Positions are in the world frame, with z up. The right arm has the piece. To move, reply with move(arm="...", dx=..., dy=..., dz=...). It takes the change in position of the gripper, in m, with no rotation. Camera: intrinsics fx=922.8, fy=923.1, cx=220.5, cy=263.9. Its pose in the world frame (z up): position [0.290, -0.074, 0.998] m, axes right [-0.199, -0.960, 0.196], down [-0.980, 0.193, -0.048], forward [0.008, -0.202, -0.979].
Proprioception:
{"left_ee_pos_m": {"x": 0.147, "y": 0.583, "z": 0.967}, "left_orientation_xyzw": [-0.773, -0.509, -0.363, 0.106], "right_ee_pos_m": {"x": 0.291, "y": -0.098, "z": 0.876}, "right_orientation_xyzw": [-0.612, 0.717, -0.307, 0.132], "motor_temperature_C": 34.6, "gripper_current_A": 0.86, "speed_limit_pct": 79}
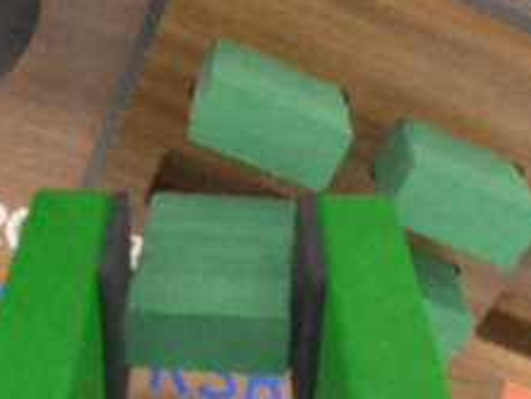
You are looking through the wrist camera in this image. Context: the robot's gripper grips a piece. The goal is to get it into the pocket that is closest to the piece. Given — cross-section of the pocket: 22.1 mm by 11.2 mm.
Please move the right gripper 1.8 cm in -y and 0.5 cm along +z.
move(arm="right", dx=0.000, dy=-0.018, dz=0.005)
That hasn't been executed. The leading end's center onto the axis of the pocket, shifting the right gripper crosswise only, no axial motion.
move(arm="right", dx=-0.001, dy=0.001, dz=-0.001)
